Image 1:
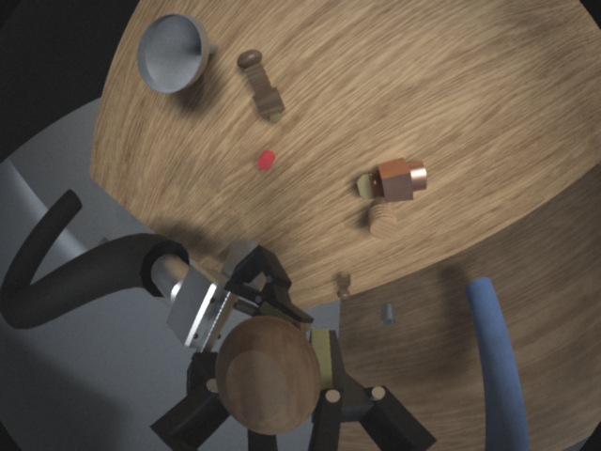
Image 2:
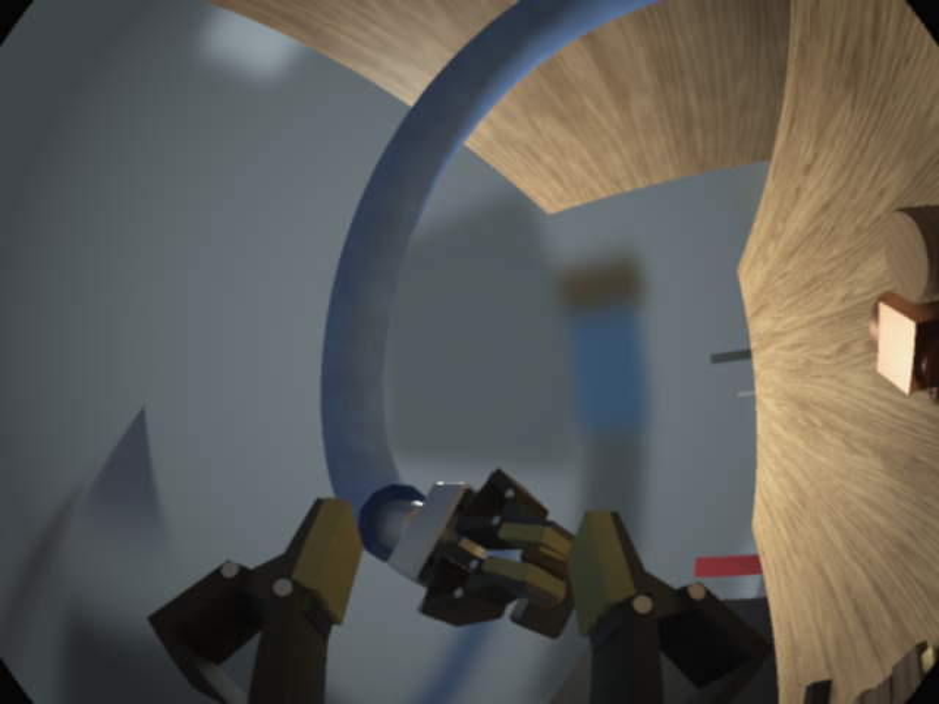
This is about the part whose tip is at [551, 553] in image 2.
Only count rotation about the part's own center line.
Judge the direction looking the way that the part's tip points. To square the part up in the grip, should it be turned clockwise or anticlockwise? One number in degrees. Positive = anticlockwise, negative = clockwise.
-7
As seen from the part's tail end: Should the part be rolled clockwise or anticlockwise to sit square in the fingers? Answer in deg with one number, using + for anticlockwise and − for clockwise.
-7
